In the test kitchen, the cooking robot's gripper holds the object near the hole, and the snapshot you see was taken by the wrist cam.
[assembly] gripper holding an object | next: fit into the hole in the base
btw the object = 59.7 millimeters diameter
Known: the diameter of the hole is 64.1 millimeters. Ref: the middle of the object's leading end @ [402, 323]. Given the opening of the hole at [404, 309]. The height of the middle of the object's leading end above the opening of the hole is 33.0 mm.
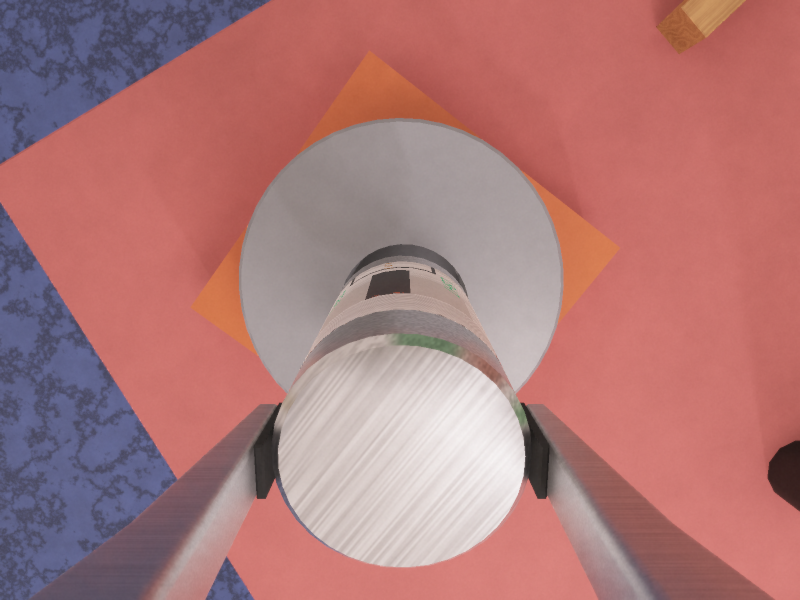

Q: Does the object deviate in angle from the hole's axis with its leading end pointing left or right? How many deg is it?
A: 1 degree left
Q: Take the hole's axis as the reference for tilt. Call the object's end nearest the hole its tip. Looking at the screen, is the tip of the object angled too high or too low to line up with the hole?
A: Too high
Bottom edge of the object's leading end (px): [402, 383]
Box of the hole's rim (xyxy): [339, 244, 469, 372]
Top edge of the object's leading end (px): [402, 259]
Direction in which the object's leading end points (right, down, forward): [0.00, -0.24, 0.97]
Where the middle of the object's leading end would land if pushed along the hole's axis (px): [403, 310]
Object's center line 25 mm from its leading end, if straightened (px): [401, 336]
